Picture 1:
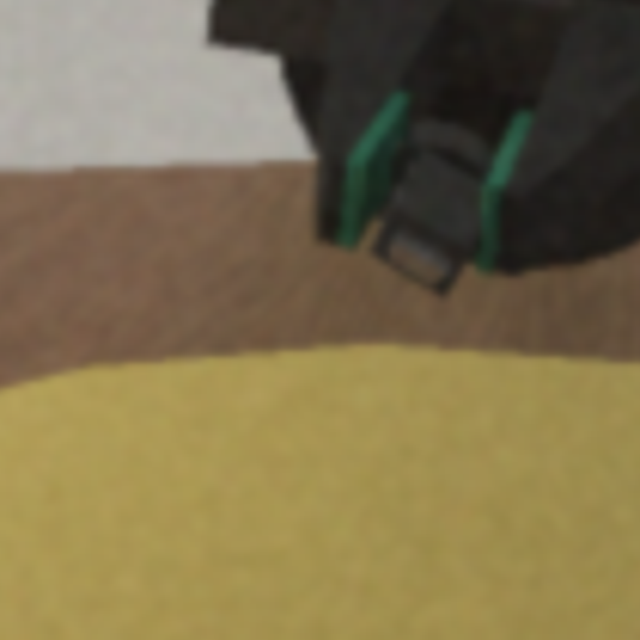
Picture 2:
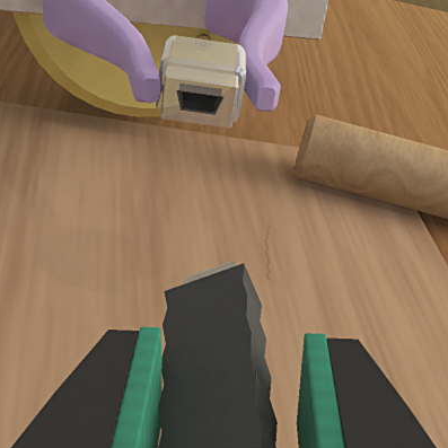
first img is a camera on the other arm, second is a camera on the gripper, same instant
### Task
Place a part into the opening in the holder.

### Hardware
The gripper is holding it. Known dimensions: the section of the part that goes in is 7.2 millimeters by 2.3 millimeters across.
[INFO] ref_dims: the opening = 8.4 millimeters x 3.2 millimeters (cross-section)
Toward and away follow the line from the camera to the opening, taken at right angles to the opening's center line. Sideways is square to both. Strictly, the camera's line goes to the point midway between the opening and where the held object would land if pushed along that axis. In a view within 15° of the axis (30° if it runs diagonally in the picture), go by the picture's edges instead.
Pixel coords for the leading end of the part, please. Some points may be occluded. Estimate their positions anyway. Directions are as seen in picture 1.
(415, 265)
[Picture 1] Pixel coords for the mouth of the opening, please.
(356, 455)
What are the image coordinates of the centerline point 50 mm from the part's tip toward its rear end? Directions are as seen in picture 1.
(451, 169)
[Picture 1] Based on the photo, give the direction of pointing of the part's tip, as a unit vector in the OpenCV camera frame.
[-0.16, 0.16, -0.97]
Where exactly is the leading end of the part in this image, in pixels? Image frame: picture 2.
(212, 275)
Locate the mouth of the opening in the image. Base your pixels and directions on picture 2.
(198, 103)
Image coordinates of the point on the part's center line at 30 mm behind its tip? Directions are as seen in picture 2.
(218, 429)
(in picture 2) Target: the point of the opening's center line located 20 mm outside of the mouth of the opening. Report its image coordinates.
(194, 141)
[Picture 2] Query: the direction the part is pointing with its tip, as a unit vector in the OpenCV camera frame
[0.00, -0.57, 0.82]
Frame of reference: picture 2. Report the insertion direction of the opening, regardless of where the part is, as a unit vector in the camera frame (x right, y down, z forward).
[0.04, -0.56, 0.82]
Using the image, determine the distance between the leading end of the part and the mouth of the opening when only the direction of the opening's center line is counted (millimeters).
63.1 mm
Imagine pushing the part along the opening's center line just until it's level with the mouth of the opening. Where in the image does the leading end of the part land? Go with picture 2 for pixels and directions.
(220, 111)
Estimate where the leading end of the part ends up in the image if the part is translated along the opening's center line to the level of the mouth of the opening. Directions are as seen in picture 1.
(304, 462)
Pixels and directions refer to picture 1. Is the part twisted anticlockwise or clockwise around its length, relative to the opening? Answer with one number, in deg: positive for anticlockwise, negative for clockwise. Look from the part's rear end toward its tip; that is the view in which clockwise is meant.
30
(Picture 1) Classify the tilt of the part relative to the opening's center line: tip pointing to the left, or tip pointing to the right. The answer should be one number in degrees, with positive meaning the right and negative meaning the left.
2
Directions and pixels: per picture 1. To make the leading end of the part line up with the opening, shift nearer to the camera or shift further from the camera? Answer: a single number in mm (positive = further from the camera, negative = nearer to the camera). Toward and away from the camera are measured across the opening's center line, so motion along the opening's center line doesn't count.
-2.8
